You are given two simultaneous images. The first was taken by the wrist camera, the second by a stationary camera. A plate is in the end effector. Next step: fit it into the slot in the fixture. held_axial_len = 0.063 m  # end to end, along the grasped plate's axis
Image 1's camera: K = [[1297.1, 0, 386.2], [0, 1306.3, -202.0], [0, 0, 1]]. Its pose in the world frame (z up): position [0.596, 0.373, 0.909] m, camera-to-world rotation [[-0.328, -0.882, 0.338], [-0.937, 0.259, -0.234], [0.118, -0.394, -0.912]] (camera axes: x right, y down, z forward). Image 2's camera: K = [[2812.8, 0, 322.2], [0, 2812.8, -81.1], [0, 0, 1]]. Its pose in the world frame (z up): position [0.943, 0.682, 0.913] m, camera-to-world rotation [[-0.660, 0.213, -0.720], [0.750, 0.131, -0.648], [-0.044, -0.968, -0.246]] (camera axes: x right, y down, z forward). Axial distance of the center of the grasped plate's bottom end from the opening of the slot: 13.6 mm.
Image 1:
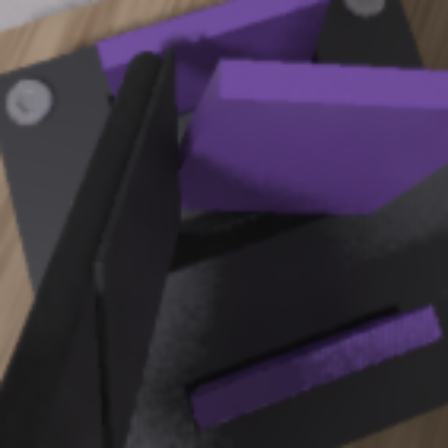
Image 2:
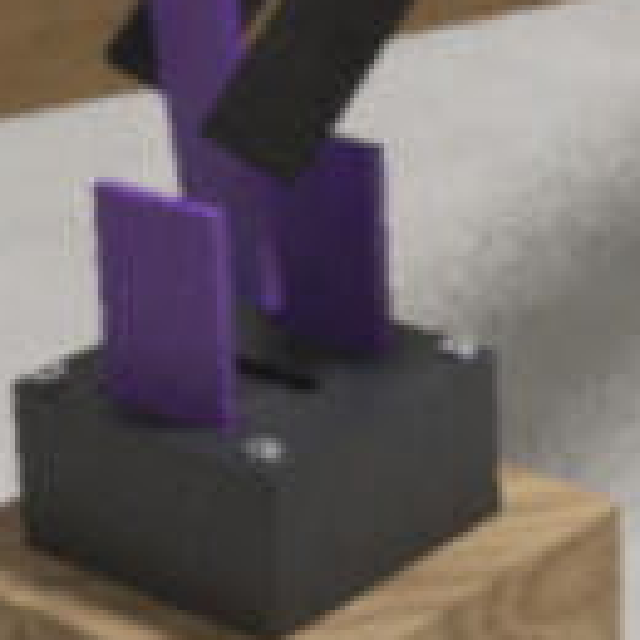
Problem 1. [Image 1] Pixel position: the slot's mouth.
(256, 218)
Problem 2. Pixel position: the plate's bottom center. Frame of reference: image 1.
(266, 198)
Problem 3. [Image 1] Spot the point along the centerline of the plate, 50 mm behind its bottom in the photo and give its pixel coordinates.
(345, 116)
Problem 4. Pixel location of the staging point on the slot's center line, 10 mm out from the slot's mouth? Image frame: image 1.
(258, 211)
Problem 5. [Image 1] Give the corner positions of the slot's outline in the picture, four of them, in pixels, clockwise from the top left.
(145, 234), (350, 163), (363, 203), (156, 276)
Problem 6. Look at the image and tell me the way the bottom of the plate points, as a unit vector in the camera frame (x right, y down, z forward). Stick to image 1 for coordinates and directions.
[-0.24, 0.43, 0.87]
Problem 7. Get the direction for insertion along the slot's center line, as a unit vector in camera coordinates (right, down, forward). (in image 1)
[-0.12, 0.39, 0.91]
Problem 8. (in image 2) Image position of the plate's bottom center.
(237, 295)
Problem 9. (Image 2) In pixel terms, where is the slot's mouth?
(250, 367)
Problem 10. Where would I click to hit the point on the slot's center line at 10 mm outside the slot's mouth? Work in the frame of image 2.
(248, 314)
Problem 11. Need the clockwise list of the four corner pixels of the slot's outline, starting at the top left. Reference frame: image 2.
(177, 352), (199, 342), (326, 382), (304, 393)
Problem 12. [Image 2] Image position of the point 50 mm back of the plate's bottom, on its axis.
(194, 16)
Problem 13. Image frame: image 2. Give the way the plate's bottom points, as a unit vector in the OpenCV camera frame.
[0.14, 0.98, 0.16]
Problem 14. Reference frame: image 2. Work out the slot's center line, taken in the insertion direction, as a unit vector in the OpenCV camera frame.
[0.04, 0.97, 0.25]
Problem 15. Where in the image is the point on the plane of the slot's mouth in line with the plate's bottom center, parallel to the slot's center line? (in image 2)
(241, 367)
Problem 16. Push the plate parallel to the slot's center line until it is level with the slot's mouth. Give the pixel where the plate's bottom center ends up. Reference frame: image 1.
(263, 209)
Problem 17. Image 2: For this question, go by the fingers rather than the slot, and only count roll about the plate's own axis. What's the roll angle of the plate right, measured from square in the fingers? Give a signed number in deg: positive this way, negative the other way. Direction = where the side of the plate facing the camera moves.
0
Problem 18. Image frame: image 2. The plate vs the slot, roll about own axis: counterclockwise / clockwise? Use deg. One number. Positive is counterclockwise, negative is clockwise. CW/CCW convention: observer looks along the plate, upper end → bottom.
-19
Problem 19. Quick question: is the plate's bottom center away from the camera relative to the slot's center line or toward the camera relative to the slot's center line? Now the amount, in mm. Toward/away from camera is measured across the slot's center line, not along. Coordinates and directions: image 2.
0 mm
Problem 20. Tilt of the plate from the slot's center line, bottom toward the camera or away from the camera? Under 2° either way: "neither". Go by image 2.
toward
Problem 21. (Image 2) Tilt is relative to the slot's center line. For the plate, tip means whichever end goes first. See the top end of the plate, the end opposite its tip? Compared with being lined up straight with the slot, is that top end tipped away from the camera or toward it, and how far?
Away from the camera, 5 degrees.
